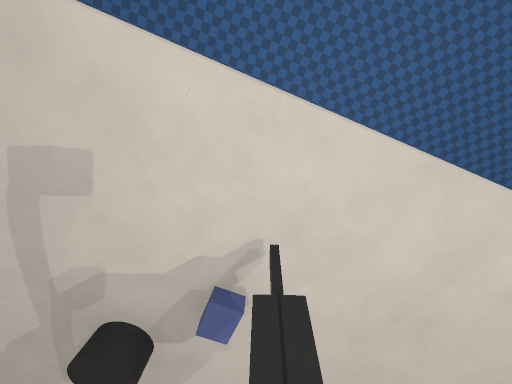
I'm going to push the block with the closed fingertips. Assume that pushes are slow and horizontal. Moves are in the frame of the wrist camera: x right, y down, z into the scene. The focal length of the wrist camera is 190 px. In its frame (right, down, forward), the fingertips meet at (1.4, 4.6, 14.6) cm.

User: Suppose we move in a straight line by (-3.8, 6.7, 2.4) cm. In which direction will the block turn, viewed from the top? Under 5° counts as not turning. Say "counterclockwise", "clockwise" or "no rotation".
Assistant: clockwise

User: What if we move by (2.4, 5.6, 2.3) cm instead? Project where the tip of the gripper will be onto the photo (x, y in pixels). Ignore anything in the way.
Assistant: (298, 306)
